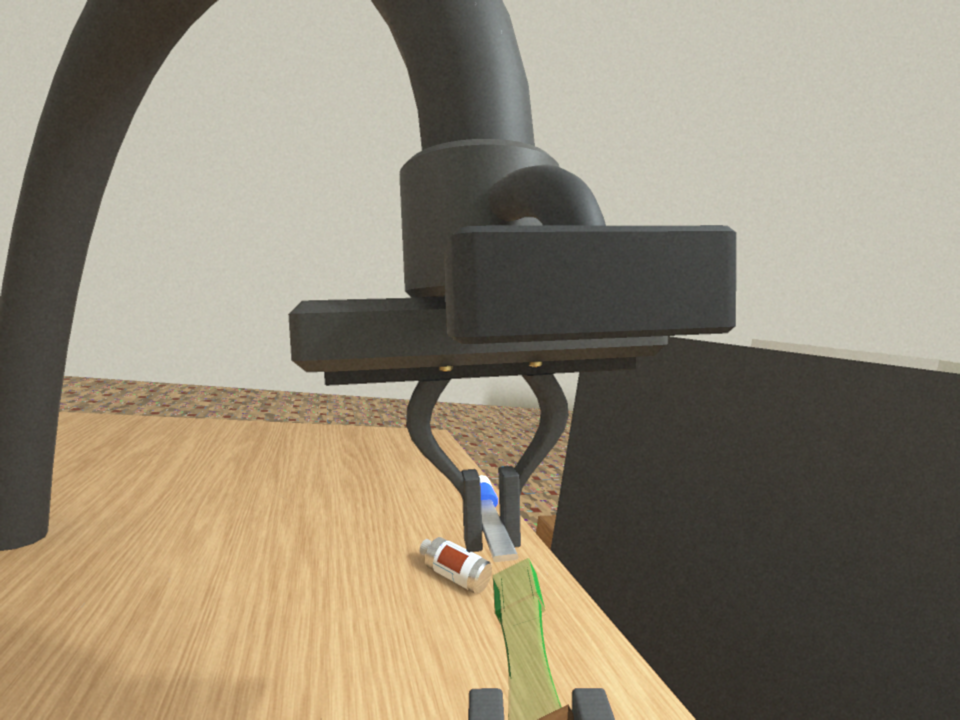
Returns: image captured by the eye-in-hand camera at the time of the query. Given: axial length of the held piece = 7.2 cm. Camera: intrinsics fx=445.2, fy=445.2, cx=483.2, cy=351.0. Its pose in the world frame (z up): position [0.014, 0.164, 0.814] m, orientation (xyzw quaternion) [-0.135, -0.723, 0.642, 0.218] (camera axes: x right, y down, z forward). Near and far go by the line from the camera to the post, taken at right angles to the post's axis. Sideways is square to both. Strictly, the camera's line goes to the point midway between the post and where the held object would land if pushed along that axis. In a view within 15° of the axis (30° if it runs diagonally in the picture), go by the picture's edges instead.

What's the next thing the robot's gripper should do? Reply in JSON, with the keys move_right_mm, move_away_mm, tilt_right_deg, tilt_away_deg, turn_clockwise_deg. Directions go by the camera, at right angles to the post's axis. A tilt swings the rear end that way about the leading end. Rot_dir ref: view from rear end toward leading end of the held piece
{"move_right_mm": -0.6, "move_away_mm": 0.0, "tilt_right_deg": 8, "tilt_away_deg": 2, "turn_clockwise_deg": 24}
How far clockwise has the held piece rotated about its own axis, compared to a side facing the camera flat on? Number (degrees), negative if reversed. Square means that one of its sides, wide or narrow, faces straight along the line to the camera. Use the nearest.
-18
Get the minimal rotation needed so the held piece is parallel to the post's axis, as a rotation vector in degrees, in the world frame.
[2, -2, 8]
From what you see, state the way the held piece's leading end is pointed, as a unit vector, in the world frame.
[-0.48, -0.88, -0.05]
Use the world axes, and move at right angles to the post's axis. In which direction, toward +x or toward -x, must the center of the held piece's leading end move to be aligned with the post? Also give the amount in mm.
0 mm
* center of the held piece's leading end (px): [514, 574]
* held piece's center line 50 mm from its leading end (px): [533, 704]
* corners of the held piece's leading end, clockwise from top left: [491, 574], [528, 556], [537, 573], [500, 591]
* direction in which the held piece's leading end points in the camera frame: [-0.01, -0.04, 1.00]
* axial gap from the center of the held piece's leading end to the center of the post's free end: 12 mm
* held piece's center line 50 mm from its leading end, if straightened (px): [566, 695]
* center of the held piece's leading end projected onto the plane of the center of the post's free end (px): [507, 557]
